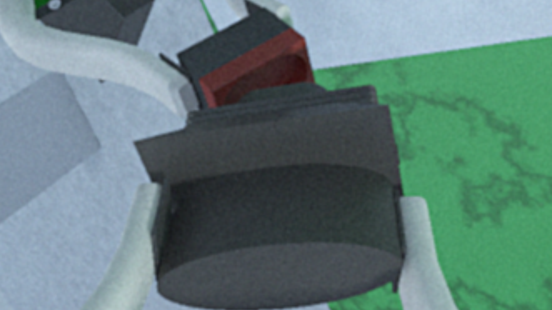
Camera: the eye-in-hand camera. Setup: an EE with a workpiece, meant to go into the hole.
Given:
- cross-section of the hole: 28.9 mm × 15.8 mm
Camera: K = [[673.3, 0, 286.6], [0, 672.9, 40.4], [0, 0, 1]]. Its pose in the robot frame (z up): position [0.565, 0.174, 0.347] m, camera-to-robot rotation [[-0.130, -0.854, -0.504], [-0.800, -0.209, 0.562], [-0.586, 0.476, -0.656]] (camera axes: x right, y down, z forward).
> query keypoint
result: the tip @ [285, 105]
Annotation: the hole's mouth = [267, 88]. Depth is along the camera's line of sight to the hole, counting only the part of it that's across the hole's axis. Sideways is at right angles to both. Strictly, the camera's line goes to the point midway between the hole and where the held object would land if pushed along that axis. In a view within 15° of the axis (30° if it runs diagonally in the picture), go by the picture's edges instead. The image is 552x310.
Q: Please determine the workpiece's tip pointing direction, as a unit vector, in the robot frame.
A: [0.06, 0.56, -0.83]
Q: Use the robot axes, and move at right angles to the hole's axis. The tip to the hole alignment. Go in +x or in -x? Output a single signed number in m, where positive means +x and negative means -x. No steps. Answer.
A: 0.000
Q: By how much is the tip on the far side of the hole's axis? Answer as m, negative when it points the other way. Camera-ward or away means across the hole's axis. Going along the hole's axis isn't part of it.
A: 0.000
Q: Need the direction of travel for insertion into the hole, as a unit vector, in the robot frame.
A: [0.06, 0.93, -0.37]
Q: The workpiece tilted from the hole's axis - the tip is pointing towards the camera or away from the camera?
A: away
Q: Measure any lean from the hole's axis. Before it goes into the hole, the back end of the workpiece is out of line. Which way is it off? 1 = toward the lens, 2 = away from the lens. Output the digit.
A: 1
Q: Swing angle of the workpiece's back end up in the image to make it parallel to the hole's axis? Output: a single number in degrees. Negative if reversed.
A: 29
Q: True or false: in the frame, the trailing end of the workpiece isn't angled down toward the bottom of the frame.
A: False
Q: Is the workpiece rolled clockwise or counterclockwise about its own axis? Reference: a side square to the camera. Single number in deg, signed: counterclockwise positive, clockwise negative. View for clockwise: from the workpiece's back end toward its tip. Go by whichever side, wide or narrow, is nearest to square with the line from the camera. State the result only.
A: 14
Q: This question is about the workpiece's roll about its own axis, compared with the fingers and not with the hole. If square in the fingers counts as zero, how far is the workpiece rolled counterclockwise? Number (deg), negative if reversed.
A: 14
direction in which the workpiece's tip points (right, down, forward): [0.03, -0.56, 0.83]
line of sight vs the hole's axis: 44°
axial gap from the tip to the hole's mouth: 0.010 m
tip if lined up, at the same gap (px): [285, 106]
